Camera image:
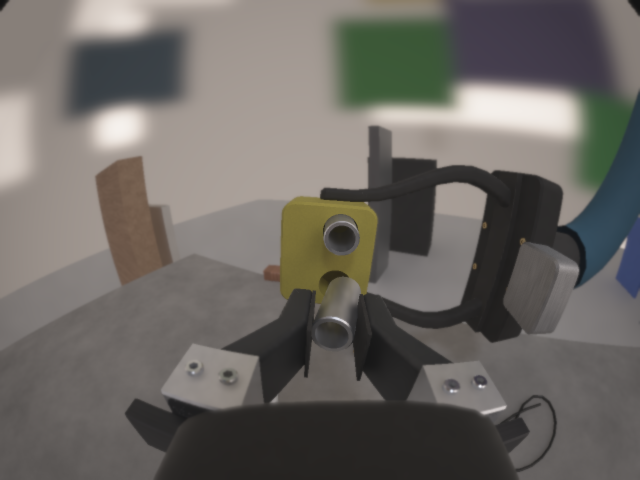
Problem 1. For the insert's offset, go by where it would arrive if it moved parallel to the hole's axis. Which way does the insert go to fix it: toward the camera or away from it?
Away from the camera, 3.1 mm.
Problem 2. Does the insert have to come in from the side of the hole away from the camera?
No
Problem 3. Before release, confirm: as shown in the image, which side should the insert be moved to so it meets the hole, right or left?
Left
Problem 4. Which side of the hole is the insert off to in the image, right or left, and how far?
Right, 4.1 mm
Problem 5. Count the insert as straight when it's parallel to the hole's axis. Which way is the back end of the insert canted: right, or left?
It's canted left.
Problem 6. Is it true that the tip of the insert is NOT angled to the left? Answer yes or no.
yes
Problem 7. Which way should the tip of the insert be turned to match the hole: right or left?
Left
